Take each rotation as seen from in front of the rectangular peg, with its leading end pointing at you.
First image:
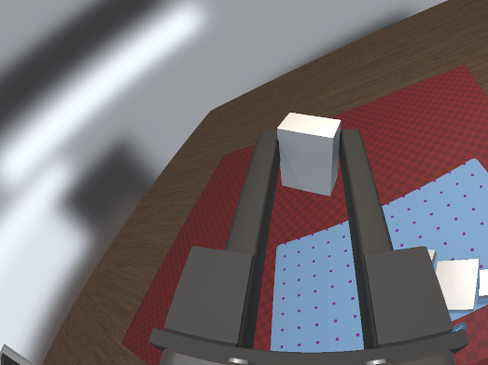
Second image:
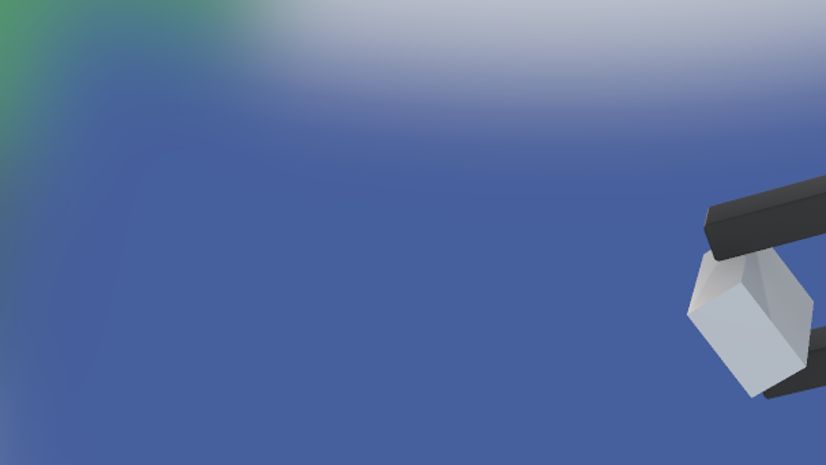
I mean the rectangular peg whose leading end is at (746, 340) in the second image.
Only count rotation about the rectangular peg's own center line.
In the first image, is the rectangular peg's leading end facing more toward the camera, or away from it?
Away
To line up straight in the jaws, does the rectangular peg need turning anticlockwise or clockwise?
Clockwise
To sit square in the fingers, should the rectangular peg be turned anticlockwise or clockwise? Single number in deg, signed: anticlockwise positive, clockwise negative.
-18
